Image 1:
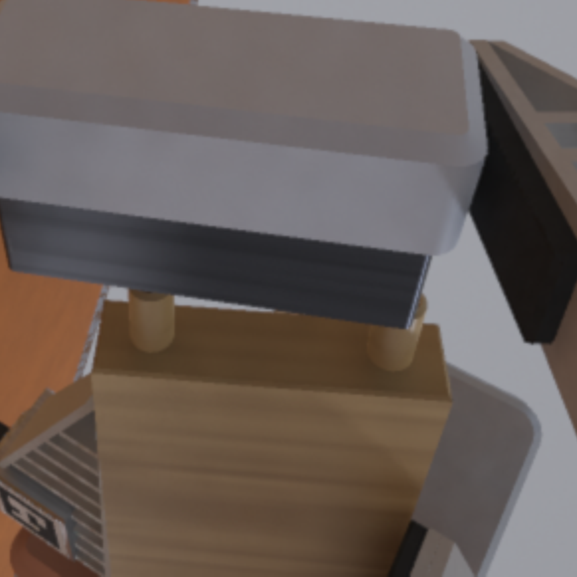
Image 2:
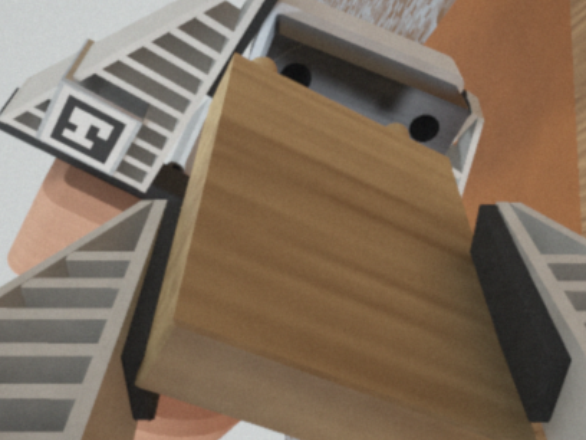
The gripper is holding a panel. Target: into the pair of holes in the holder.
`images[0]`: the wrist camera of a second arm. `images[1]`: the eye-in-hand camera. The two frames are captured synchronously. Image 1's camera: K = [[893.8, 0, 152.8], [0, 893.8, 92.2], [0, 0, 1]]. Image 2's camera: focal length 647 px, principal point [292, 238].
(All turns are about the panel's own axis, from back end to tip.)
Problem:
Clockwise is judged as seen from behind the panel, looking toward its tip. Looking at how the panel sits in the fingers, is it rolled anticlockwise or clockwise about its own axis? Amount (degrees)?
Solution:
27° clockwise

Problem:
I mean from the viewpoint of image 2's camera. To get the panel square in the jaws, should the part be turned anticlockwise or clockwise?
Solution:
Anticlockwise

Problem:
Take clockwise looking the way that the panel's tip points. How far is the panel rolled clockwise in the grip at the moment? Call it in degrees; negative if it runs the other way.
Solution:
27
